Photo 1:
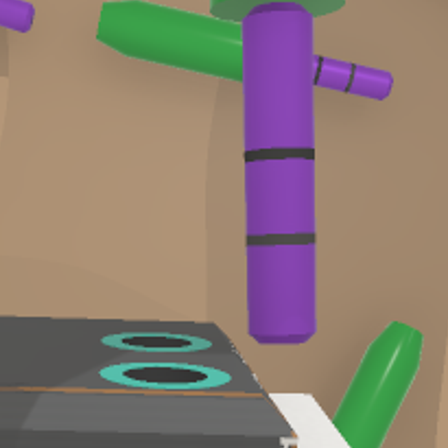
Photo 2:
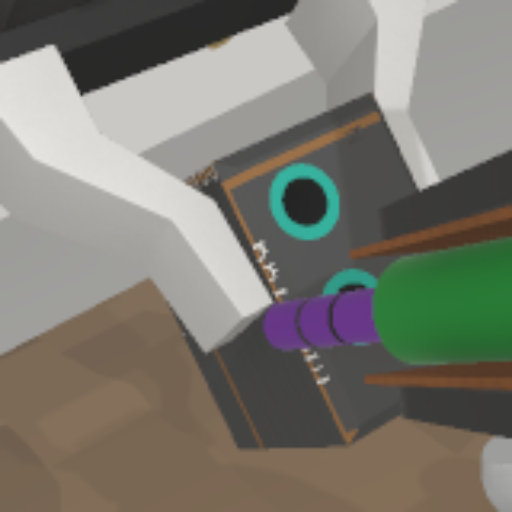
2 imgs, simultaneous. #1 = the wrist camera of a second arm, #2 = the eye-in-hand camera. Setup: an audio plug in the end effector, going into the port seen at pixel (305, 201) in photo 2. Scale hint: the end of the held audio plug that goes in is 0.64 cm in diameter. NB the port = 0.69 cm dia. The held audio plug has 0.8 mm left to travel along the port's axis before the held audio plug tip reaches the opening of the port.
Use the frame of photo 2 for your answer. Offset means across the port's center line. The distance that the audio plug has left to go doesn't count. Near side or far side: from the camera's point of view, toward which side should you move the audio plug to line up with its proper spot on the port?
Far side
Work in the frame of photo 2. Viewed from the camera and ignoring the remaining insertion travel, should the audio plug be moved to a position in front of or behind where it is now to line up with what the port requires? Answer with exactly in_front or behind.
behind
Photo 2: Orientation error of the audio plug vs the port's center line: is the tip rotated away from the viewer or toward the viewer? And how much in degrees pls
4 degrees toward
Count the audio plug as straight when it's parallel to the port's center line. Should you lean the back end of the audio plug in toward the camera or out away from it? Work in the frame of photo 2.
toward
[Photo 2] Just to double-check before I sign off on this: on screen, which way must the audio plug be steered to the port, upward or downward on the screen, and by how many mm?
Upward, 14.5 mm
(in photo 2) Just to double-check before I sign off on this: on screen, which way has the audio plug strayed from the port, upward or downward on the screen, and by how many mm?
Downward, 14.5 mm
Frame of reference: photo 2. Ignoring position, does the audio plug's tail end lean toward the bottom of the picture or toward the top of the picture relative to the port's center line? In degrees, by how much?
4 degrees down
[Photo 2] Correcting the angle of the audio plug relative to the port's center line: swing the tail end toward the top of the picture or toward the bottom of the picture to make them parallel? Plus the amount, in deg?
4 degrees up
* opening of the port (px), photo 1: (165, 375)
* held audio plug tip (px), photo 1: (282, 342)
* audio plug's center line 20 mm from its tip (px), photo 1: (278, 122)
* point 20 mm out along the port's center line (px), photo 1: (175, 118)
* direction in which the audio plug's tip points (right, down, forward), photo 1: [0.03, 0.99, 0.14]
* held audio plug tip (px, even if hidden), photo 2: (281, 326)
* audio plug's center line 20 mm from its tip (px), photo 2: (366, 316)
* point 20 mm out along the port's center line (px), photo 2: (376, 167)
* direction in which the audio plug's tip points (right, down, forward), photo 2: [-0.49, 0.10, 0.87]
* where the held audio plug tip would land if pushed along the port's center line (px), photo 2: (278, 326)
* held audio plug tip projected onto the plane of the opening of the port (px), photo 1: (281, 350)
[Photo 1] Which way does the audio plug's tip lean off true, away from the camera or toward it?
Toward
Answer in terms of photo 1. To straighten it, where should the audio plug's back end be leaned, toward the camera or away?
It should be leaned toward the camera.
